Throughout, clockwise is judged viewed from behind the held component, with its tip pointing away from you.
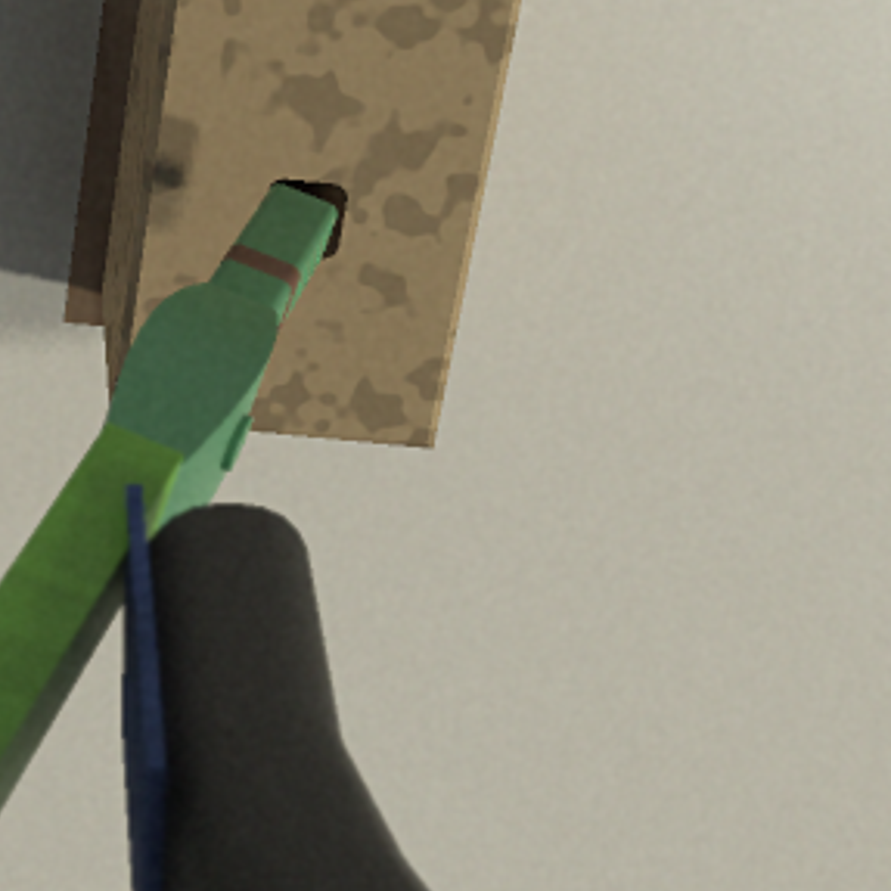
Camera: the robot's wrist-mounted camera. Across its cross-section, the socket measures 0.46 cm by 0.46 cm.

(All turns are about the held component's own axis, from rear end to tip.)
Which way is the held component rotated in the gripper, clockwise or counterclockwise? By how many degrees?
clockwise, 16.5 degrees
